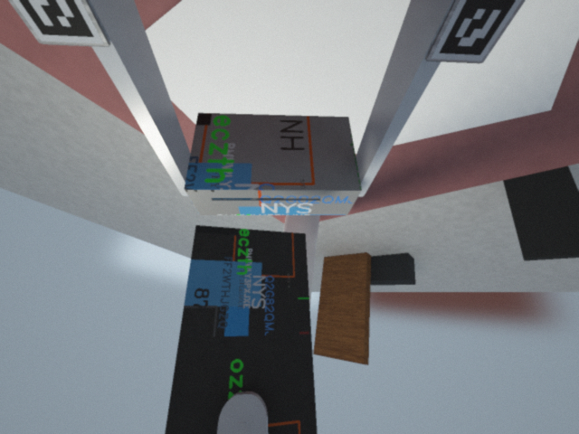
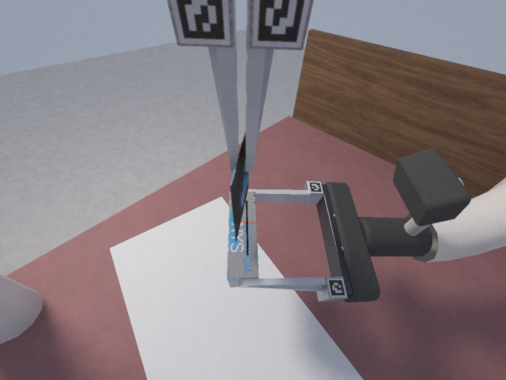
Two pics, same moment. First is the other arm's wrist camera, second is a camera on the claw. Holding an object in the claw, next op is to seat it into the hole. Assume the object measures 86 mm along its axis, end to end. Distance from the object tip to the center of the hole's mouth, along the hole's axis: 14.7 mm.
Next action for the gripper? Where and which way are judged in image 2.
Roll the object 11.9° counterclockwise, as seen from its rear end. Move the object 0.47 cm right and 0.66 cm towards the camera. Then push it straight in.
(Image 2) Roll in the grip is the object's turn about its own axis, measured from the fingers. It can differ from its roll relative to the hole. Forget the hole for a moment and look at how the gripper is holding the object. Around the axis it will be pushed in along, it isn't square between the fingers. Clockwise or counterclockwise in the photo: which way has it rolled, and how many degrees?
clockwise, 11.9 degrees
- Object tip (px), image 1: [253, 229]
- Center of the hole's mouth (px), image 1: [267, 199]
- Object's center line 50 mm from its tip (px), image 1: [249, 341]
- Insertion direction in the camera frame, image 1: [-0.03, -0.90, 0.43]
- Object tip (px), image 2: [242, 213]
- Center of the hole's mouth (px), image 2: [247, 226]
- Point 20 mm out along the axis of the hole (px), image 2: [247, 217]
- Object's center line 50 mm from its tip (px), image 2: [242, 181]
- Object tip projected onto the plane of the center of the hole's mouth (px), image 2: [242, 219]
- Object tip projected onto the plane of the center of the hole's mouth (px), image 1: [254, 203]
